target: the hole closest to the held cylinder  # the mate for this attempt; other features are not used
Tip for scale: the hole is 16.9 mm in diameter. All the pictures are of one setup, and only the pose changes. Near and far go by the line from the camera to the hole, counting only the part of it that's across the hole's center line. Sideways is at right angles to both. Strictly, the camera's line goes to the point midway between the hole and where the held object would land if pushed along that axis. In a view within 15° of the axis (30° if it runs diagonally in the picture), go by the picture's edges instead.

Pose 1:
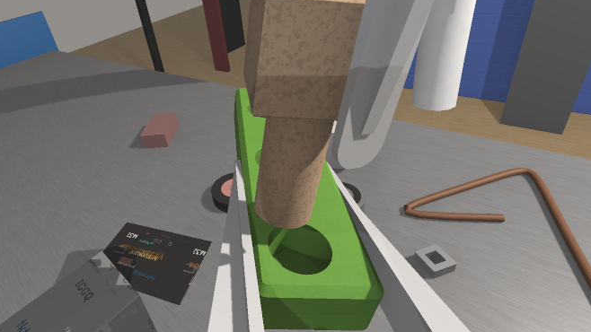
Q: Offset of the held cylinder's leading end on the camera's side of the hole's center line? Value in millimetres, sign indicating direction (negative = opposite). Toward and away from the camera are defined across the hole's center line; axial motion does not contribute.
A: -6.2
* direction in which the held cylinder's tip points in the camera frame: [-0.06, 0.89, 0.46]

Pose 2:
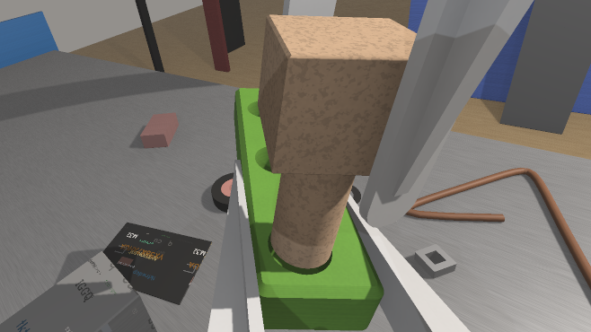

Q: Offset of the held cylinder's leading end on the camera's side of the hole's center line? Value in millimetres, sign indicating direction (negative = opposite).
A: 0.0
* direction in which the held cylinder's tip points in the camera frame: [-0.03, 0.85, 0.52]

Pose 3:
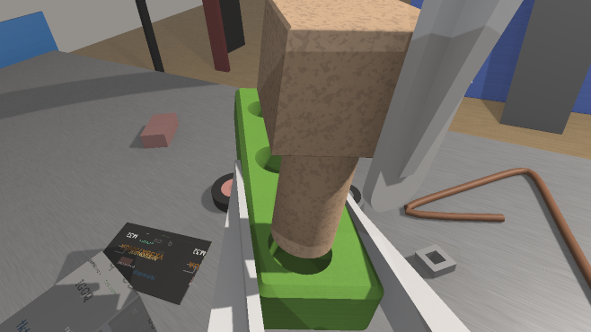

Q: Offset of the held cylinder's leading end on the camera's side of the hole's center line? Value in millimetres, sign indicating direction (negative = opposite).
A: 0.3
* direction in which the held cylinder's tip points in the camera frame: [-0.03, 0.85, 0.52]

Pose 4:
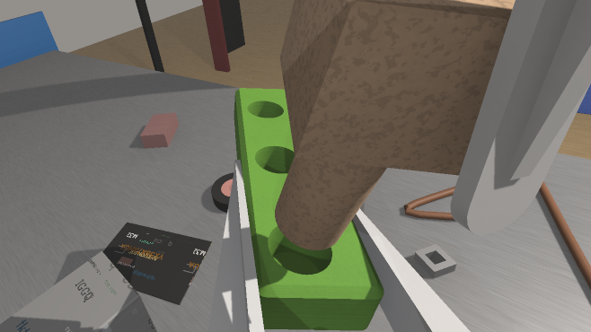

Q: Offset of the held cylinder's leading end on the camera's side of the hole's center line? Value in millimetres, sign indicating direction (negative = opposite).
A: 3.7
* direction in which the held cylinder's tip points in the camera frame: [-0.10, 0.73, 0.68]

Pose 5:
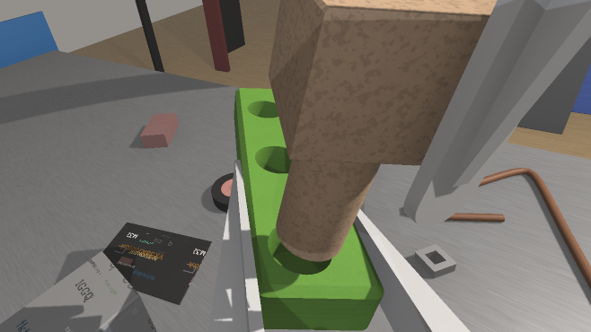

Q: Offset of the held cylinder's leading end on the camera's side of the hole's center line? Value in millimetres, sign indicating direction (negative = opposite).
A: 4.3
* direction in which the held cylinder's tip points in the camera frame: [-0.06, 0.80, 0.59]

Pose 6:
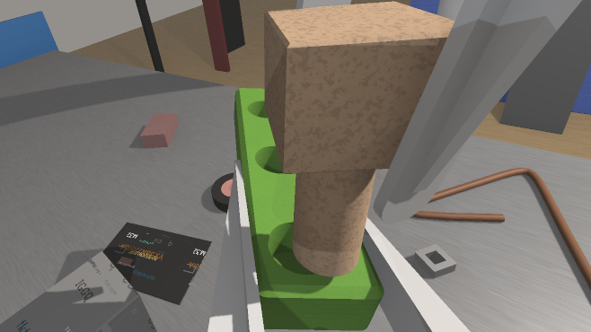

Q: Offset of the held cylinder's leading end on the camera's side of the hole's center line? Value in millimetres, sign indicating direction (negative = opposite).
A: 2.4
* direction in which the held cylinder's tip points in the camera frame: [0.07, 0.87, 0.48]
